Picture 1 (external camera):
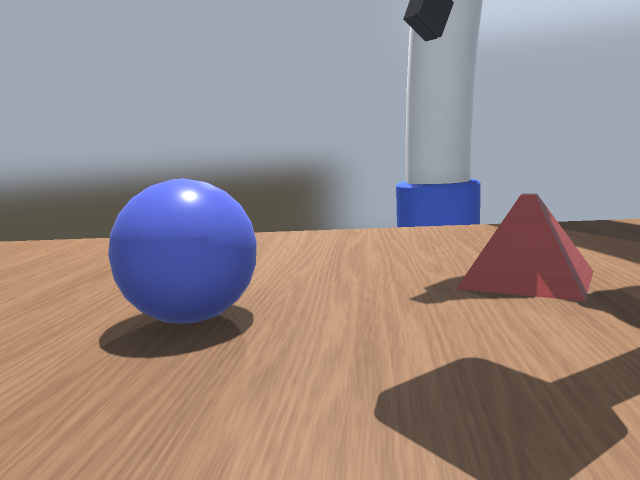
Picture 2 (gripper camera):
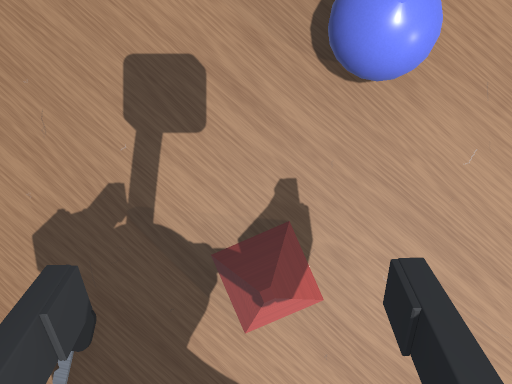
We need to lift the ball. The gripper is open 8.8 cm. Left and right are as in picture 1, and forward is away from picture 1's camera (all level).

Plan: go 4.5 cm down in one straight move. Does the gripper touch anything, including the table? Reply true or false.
false
